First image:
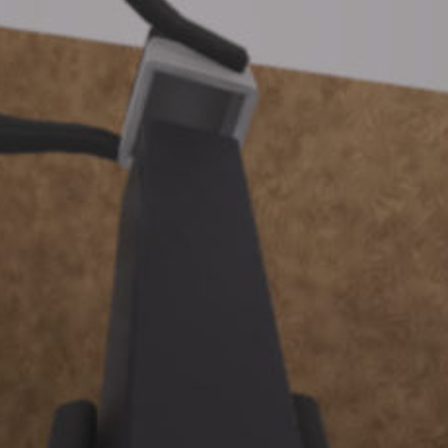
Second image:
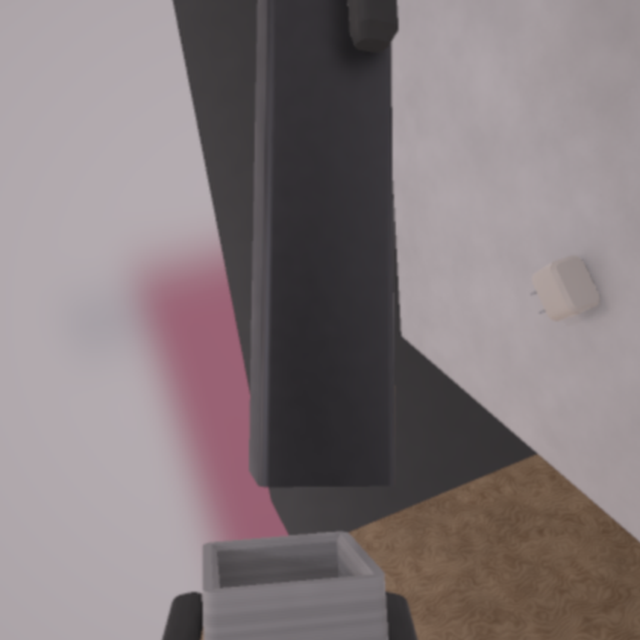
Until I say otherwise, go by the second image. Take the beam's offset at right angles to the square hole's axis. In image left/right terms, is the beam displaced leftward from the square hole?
No
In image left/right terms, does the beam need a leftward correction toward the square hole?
Yes
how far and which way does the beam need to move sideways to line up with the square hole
5.5 mm left
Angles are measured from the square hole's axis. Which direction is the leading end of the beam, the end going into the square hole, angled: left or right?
left
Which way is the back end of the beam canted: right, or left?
It's canted right.
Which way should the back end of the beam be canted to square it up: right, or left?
It should be canted left.
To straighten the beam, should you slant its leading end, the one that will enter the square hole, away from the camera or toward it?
away
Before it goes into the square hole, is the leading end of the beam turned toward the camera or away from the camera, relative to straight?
toward
